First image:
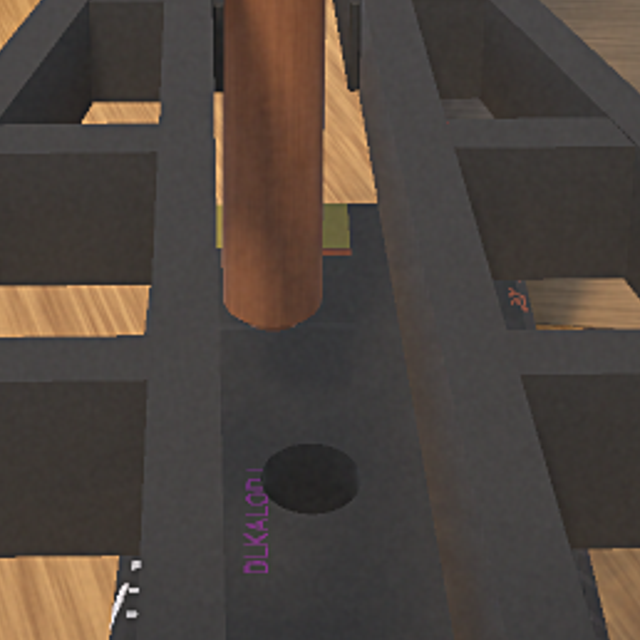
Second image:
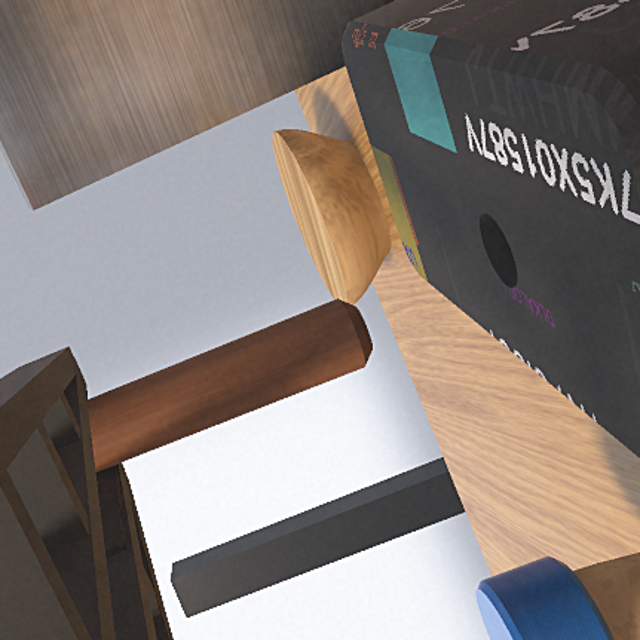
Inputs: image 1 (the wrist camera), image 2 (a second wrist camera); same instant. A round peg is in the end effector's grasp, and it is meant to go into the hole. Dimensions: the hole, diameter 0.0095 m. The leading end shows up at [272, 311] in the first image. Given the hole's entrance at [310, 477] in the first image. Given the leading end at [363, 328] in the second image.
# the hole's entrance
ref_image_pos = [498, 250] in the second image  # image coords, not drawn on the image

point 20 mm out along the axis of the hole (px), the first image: [308, 295]
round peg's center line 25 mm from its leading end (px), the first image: [273, 67]
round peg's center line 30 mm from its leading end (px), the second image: [136, 418]
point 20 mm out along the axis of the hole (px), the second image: [335, 319]
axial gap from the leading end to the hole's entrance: 16.9 mm
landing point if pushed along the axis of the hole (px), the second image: [498, 271]
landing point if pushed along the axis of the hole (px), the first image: [275, 463]

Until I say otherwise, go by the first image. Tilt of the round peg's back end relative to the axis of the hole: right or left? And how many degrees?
right, 1°

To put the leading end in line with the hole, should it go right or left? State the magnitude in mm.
right, 3.4 mm

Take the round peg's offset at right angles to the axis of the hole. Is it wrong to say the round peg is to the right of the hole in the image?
Yes

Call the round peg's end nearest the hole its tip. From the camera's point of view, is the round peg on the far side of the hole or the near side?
The far side

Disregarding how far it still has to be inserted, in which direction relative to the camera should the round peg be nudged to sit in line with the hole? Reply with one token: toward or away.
toward

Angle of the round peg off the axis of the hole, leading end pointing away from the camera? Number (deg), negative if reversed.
0

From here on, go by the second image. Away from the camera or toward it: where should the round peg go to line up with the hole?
Toward it

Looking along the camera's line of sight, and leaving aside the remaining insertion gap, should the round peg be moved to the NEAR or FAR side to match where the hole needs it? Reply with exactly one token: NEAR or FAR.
NEAR
